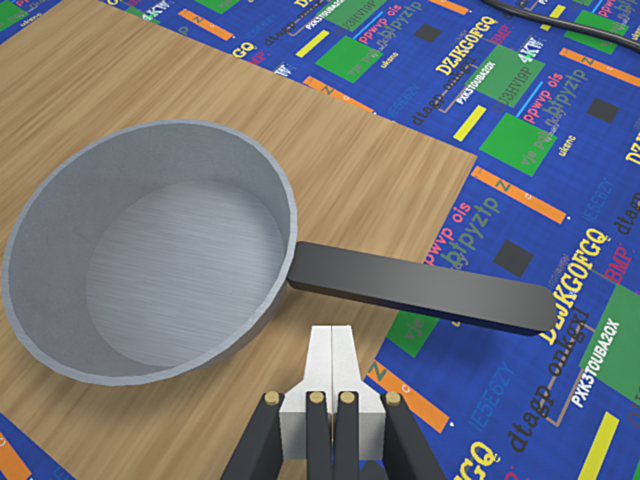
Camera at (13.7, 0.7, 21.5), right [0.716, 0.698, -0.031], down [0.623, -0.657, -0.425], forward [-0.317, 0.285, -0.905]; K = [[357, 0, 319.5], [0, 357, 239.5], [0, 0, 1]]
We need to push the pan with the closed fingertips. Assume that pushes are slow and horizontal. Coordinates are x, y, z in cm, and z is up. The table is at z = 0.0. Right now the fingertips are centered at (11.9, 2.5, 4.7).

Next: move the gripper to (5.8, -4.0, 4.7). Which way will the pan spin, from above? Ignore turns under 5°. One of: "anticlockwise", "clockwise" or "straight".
clockwise

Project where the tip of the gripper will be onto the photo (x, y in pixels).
(136, 356)

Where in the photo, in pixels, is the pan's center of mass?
(190, 256)

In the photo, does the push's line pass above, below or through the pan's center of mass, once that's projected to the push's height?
Below it

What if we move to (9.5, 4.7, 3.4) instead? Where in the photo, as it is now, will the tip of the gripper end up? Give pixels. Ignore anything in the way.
(327, 286)

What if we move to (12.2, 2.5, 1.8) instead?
(335, 358)
